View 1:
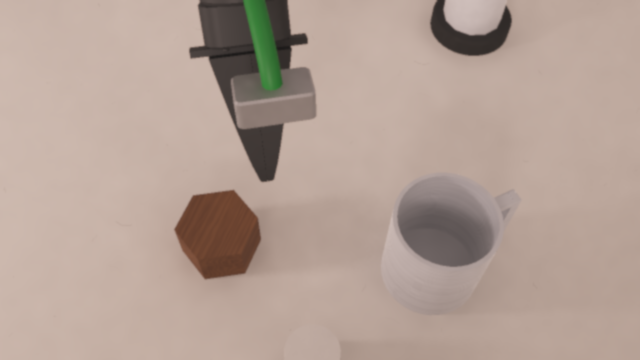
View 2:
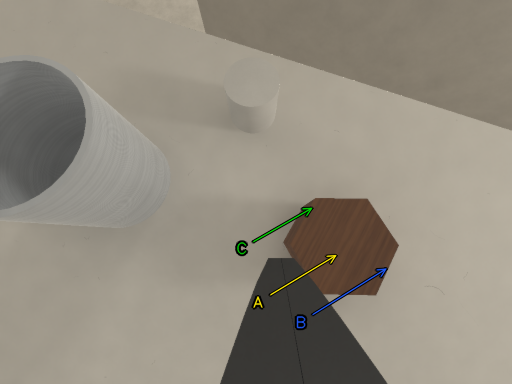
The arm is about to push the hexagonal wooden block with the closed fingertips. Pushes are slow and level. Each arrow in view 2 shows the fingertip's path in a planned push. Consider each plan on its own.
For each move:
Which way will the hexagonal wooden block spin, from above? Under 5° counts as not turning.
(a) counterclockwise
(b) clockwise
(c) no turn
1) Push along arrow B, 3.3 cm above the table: a
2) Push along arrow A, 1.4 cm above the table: a
